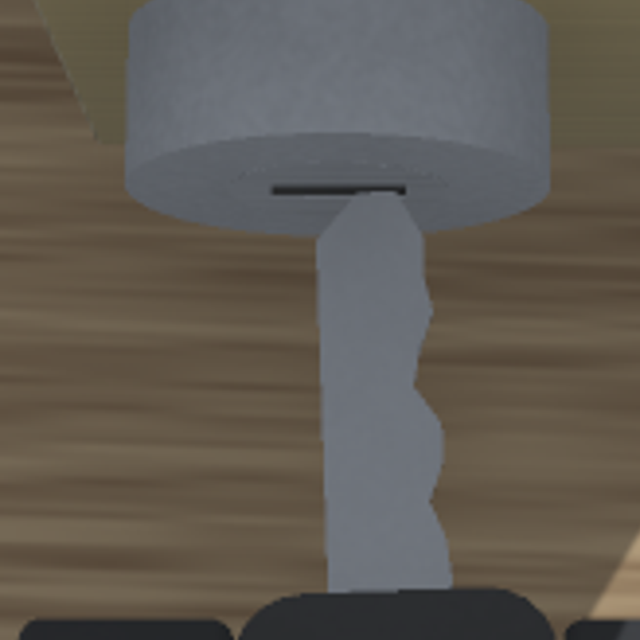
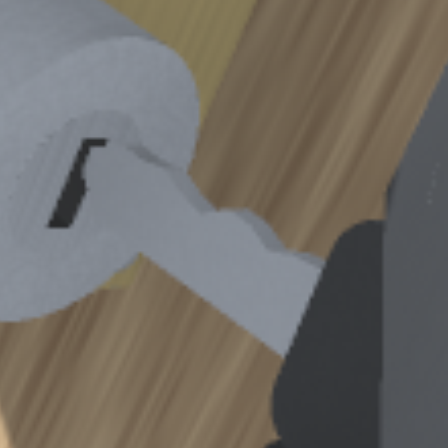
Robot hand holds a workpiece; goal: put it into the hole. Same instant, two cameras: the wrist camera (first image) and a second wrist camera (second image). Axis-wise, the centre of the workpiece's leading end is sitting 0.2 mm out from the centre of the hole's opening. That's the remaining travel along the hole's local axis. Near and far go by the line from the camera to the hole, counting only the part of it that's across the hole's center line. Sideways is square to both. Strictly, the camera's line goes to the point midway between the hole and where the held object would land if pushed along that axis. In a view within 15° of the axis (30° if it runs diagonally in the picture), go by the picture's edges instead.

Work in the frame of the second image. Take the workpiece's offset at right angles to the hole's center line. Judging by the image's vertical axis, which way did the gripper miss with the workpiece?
Up
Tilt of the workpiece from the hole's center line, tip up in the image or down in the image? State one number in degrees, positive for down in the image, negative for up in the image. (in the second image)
2
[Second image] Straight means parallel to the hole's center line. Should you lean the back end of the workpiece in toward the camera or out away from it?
away
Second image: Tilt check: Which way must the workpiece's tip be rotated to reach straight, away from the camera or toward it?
The tip must be rotated 2° toward the camera.
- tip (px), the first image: (376, 196)
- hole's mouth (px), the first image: (338, 189)
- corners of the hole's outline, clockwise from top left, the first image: (269, 183), (406, 184), (405, 195), (271, 195)
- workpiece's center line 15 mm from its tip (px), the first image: (386, 431)
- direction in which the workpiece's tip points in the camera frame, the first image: [-0.04, -0.98, 0.20]
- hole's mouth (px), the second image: (77, 183)
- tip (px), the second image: (97, 158)
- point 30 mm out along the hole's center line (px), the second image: (340, 389)
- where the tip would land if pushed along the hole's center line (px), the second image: (95, 157)
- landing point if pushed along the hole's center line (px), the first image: (376, 193)
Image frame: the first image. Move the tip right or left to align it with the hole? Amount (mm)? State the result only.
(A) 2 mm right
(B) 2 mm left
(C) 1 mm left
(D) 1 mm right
B
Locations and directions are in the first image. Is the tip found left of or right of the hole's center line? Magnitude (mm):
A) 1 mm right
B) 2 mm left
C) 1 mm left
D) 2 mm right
D
